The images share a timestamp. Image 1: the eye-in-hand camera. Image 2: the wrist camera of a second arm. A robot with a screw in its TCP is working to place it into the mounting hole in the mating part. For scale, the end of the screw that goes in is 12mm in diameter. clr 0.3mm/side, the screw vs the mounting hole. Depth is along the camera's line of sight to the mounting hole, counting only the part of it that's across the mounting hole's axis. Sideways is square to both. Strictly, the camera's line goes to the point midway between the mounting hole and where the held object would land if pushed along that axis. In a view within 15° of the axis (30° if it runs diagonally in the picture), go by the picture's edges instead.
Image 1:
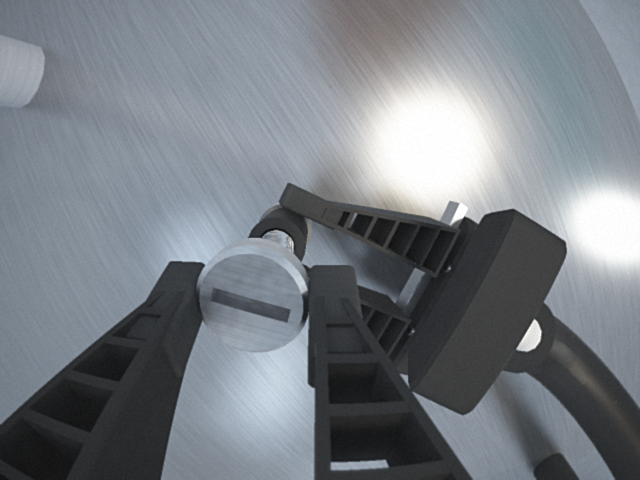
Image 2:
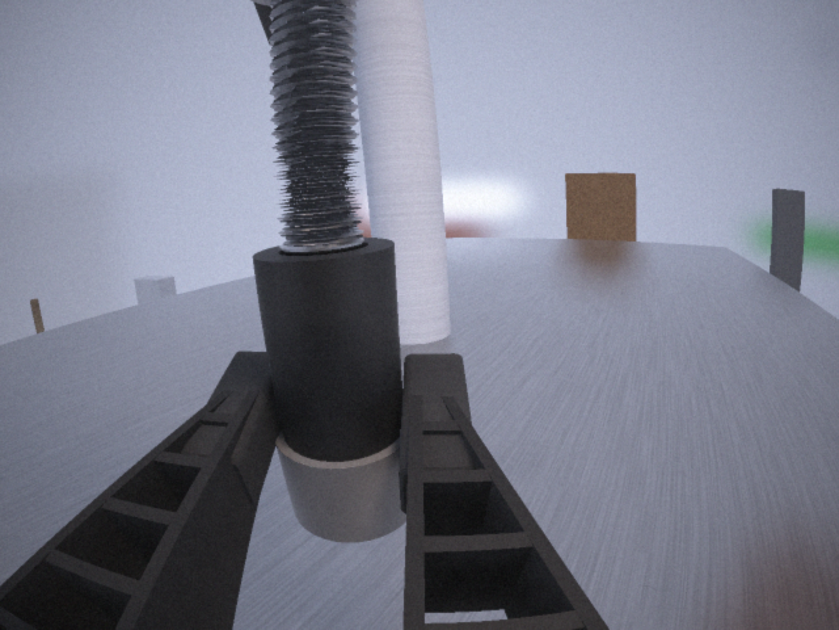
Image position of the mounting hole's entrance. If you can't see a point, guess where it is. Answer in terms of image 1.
[276, 246]

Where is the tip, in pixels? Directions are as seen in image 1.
[276, 247]

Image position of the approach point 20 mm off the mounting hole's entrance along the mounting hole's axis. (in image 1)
[267, 263]

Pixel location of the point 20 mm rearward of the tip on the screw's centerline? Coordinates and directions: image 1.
[268, 264]

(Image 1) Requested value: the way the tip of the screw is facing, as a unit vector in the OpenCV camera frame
[-0.02, -0.21, 0.98]

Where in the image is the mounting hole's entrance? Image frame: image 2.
[323, 247]

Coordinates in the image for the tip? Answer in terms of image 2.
[322, 246]

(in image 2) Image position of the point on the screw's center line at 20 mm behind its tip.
[314, 101]

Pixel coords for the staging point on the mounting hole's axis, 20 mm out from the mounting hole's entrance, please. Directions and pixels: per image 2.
[314, 103]

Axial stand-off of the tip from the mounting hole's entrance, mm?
0 mm

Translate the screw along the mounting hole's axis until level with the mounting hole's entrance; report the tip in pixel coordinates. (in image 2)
[322, 247]

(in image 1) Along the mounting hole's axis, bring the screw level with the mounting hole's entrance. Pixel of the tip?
[276, 247]

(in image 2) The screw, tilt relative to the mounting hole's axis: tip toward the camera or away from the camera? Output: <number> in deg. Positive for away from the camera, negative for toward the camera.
1

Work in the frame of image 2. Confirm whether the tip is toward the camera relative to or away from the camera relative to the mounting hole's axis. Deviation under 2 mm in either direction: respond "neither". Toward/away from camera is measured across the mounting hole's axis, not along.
neither

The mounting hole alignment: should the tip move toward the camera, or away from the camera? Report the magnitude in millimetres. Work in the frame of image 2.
0 mm
